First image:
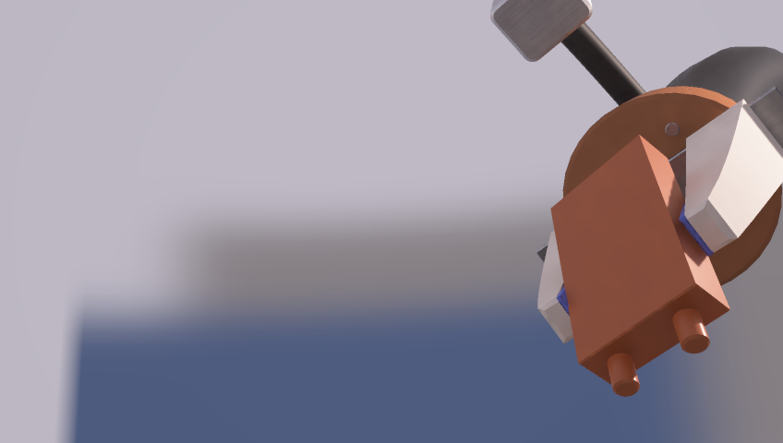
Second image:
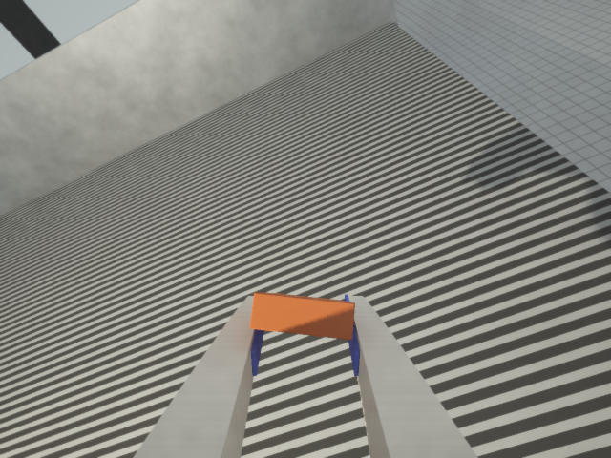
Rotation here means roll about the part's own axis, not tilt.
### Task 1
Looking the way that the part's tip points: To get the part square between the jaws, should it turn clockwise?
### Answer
no

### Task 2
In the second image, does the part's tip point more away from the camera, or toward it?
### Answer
away

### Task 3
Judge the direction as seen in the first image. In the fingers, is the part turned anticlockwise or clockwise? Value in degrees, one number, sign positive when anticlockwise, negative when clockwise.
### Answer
6.1

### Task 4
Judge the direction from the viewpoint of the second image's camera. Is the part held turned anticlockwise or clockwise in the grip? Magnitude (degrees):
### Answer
clockwise, 6.1°
